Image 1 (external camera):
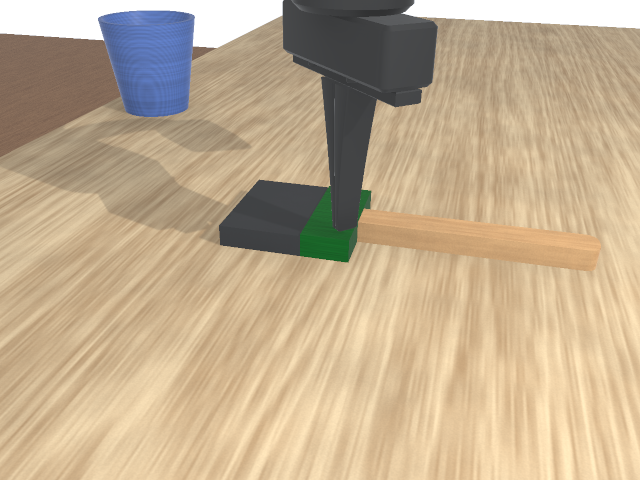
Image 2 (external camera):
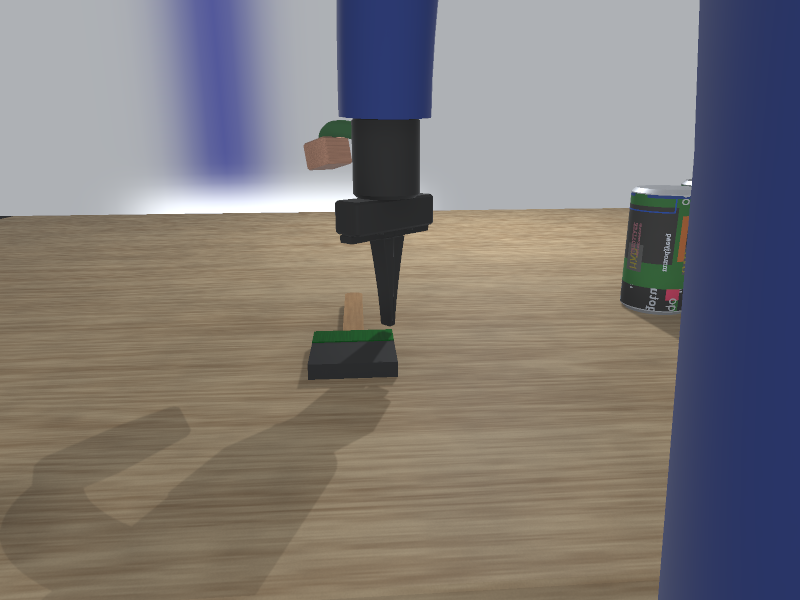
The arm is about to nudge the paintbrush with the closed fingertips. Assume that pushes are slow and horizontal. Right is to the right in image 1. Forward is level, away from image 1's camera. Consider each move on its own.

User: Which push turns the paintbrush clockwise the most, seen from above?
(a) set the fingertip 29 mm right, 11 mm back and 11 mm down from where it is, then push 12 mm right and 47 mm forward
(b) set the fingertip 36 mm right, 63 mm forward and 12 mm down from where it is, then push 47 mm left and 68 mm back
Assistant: (b)
